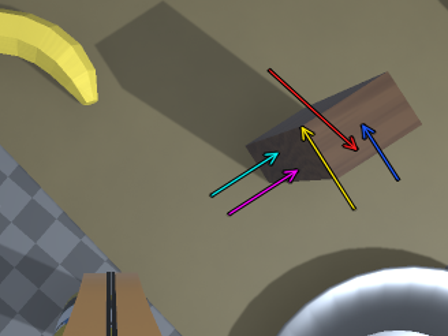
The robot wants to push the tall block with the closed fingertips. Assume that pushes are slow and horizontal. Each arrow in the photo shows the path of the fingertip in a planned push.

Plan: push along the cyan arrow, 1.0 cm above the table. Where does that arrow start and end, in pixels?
From (211, 195) to (277, 153)

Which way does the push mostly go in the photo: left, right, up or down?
right

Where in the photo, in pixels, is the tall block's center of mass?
(318, 137)

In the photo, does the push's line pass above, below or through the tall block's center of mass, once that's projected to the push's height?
Through it

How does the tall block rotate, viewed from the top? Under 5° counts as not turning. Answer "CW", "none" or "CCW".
none
